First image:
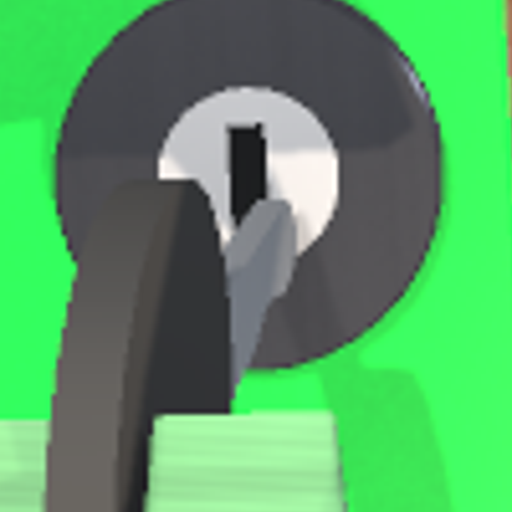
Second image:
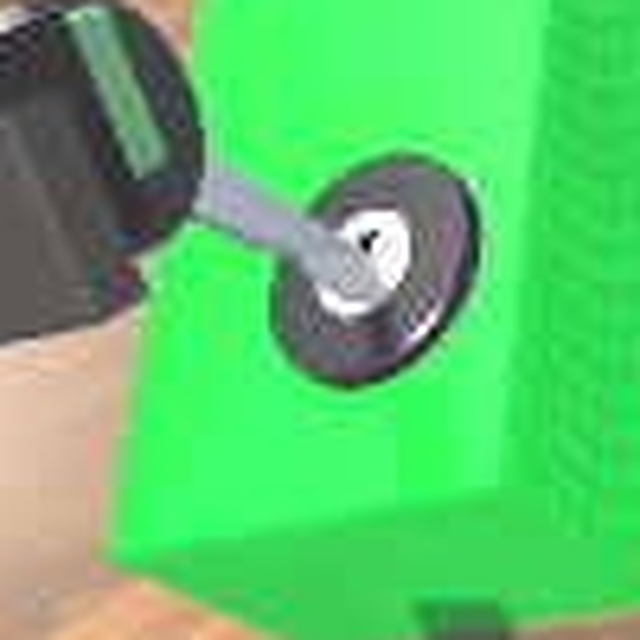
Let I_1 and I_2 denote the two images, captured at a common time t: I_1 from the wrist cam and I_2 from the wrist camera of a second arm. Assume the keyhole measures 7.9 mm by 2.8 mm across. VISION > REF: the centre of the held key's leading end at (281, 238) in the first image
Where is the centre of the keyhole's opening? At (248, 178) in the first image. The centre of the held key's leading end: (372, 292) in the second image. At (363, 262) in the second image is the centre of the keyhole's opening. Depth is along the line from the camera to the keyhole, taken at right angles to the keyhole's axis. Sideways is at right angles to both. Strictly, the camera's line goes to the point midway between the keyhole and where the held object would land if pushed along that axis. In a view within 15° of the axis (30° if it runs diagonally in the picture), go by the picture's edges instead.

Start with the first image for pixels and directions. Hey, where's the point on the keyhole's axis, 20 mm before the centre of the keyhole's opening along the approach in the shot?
(216, 251)

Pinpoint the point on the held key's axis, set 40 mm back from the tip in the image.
(155, 446)

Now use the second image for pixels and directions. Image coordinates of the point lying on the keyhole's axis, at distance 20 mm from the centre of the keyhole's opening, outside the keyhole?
(245, 179)

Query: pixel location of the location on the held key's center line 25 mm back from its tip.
(207, 193)

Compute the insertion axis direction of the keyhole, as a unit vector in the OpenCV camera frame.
[0.50, 0.35, 0.79]

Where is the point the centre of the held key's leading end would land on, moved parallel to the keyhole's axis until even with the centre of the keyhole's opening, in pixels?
(374, 293)

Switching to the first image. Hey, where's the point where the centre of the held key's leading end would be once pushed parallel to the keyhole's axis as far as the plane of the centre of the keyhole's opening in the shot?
(281, 237)

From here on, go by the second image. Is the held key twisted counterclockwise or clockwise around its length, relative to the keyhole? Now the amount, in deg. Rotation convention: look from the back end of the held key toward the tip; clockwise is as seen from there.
clockwise, 2.1°

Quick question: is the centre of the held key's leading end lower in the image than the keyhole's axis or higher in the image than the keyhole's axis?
lower

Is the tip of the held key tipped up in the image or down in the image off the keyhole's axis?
up

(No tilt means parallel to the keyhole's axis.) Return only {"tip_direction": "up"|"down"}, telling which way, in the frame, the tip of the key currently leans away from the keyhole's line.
{"tip_direction": "up"}

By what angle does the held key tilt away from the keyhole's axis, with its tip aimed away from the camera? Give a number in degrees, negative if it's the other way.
-3.5

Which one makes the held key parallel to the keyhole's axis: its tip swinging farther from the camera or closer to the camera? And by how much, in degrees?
farther, 3.5°

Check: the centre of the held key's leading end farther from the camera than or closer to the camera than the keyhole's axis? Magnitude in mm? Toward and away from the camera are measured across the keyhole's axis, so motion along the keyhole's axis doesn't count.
closer, 4 mm

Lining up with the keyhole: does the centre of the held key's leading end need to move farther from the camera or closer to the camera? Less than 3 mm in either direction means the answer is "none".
farther
